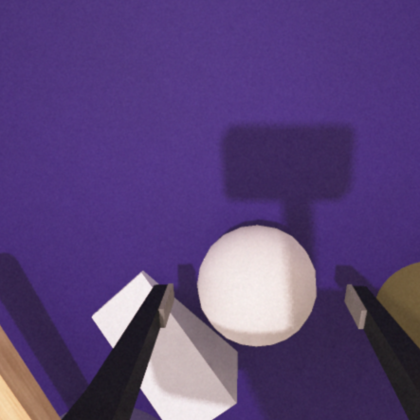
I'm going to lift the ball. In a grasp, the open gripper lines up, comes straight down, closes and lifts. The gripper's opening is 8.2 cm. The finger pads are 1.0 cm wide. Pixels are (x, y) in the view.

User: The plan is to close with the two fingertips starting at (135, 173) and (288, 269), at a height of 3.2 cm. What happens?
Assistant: A finger hits the ball on the way in.
